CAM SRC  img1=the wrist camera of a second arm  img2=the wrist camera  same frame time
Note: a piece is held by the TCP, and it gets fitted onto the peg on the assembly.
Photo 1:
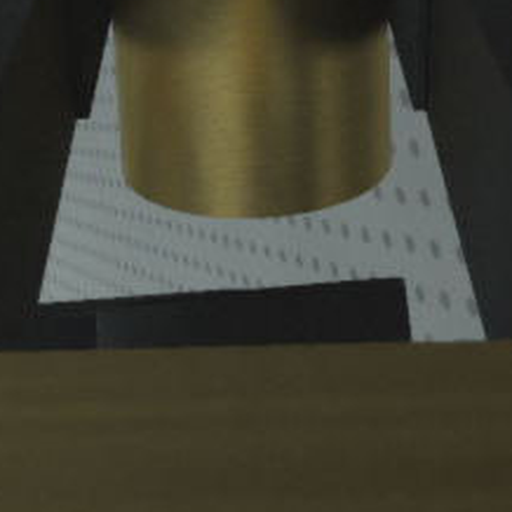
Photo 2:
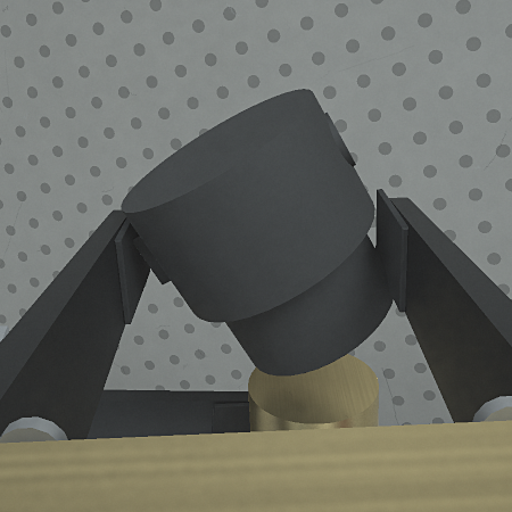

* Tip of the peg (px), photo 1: (256, 159)
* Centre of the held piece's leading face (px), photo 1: (250, 291)
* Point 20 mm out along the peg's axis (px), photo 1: (265, 349)
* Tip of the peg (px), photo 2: (312, 382)
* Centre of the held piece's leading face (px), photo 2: (321, 318)
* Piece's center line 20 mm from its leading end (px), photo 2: (268, 233)
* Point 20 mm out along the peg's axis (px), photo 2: (311, 290)
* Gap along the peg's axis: 14.6 mm
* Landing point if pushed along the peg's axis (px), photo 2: (322, 384)
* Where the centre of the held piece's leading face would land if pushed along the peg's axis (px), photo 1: (243, 153)

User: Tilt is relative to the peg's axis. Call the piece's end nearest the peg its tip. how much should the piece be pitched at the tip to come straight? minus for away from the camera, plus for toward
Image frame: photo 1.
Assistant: +28°

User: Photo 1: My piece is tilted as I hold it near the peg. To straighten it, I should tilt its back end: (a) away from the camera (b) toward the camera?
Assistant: a

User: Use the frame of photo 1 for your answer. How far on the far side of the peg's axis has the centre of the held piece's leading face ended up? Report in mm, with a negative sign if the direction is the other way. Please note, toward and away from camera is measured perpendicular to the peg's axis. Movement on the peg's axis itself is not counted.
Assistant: 1.5

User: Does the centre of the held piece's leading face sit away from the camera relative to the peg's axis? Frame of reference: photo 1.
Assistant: Yes

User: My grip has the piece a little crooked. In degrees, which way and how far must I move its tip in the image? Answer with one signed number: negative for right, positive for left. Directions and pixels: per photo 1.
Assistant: -3°

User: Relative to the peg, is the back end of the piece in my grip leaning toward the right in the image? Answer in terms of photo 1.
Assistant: Yes

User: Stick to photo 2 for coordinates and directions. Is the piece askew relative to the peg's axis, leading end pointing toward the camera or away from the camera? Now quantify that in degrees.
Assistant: Away, 4°

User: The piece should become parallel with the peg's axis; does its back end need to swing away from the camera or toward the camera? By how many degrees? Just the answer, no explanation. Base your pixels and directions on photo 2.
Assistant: Away, 4°
